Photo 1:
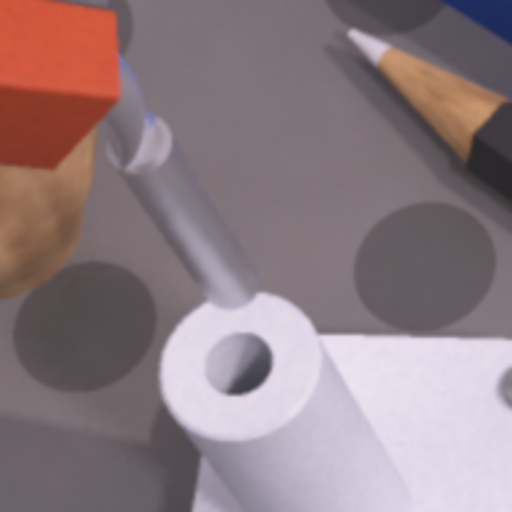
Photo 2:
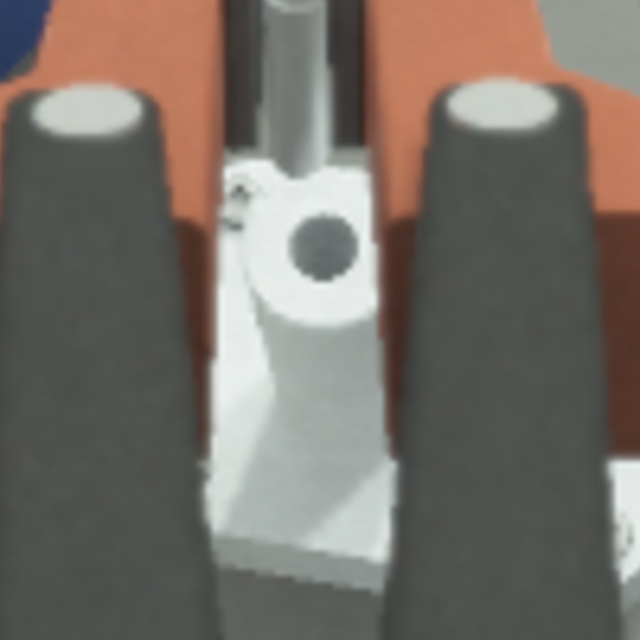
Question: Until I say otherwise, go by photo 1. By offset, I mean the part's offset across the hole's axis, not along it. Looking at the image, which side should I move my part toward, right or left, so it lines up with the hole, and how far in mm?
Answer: Left, 3 mm
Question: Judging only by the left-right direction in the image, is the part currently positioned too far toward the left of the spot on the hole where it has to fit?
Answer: No
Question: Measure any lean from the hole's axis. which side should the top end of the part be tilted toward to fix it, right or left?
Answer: left
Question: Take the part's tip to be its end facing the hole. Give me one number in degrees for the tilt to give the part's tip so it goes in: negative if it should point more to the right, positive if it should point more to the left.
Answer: -2°
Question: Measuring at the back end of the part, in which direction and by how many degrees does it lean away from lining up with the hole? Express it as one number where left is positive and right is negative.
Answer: -2°
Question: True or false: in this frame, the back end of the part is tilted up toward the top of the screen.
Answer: False
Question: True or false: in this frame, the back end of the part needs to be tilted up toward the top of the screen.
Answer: True
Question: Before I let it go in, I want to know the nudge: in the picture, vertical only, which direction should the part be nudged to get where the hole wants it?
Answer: Down
